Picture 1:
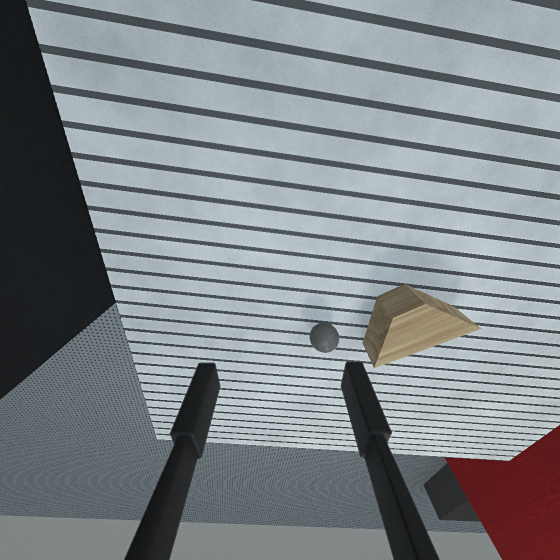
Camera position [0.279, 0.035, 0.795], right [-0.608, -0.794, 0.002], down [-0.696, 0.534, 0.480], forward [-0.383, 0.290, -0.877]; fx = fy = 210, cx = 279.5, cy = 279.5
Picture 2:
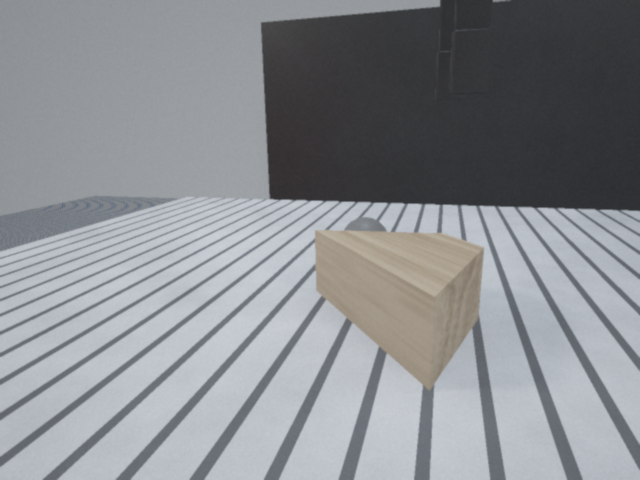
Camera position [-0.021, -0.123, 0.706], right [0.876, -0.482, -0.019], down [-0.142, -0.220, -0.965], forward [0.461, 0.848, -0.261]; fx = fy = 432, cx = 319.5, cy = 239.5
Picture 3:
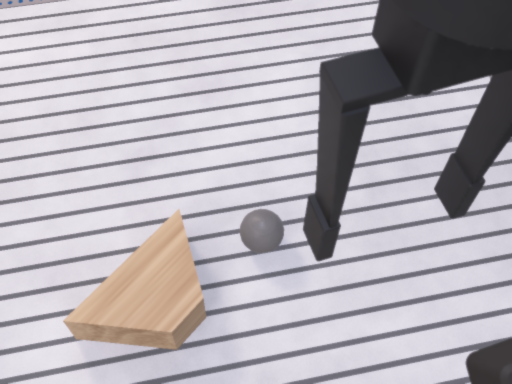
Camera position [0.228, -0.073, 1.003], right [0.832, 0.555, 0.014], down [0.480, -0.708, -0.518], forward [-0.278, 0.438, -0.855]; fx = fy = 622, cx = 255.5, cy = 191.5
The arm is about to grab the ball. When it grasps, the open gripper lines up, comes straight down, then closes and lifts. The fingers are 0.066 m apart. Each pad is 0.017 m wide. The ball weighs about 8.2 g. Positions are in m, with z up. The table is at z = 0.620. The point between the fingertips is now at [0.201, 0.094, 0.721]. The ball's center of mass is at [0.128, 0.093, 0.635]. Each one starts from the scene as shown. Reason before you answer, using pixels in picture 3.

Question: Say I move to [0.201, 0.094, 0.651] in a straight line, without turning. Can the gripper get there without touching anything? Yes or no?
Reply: Path of the gripper's tip: [384, 221] to [362, 276]
Height above the table: 0.101 m to 0.031 m
Nothing is in the way.
Answer: Yes

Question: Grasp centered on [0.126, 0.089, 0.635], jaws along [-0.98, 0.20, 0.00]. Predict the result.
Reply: Open fingertips: [221, 202] and [292, 265]
Their height above the table: 0.015 m
Way in: clear.
The fingers overlap it by 0.015 m from their tips.
Width at the pads: 0.029 m
Once gripped, the pads press on it about 10° from head-on.
Weight: about 8.2 g
Center of mass: [261, 231], 0.004 m horizontally from the middle of where it's gripped
The pads can hold that.
Answer: It's held firmly, and lifts cleanly.

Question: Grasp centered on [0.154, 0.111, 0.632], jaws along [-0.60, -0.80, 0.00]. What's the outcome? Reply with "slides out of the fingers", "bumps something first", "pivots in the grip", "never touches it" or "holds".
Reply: Open fingertips: [263, 246] and [354, 218]
Their height above the table: 0.012 m
Way in: a finger hits the ball at [258, 223].
Answer: bumps something first

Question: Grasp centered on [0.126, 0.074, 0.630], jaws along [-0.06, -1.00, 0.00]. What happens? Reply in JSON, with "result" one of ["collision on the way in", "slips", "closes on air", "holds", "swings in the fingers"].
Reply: Open fingertips: [212, 290] and [273, 218]
Their height above the table: 0.010 m
Way in: a finger hits the trapezoidal wooden block at [189, 277].
Answer: {"result": "collision on the way in"}
